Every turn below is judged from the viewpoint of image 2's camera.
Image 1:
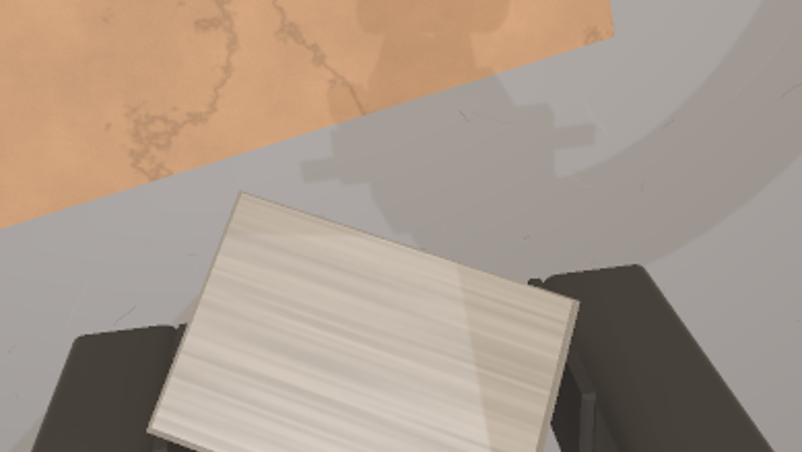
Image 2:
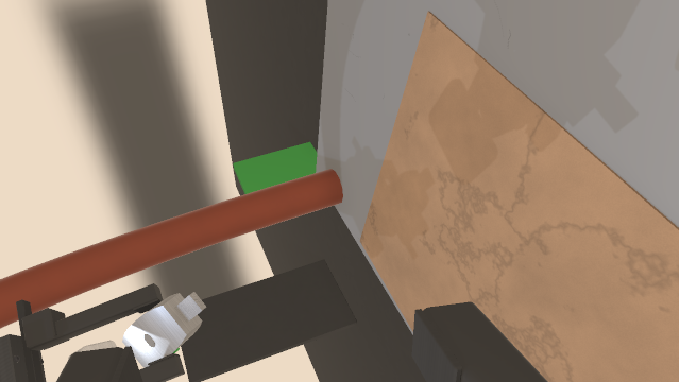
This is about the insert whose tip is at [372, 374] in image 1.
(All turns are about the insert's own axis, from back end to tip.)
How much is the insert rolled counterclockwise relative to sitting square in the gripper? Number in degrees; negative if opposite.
26
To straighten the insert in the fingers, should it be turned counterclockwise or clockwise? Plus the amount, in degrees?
26° clockwise
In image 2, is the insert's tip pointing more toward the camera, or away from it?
Toward
